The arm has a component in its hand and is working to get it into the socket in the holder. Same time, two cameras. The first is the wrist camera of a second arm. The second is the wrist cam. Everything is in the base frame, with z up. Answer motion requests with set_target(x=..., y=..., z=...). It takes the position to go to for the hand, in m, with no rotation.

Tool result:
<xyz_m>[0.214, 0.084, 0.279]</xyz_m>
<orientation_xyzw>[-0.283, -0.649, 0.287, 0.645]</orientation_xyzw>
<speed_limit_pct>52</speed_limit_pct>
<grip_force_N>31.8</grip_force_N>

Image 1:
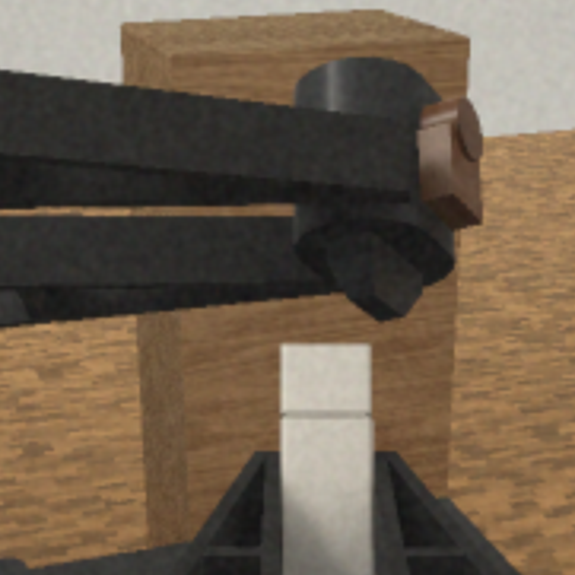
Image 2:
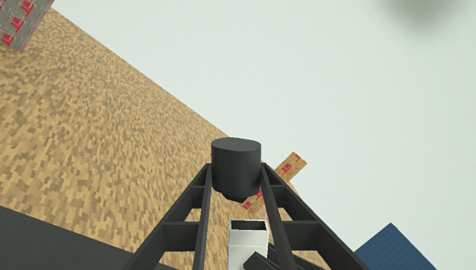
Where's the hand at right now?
[0.214, 0.084, 0.279]
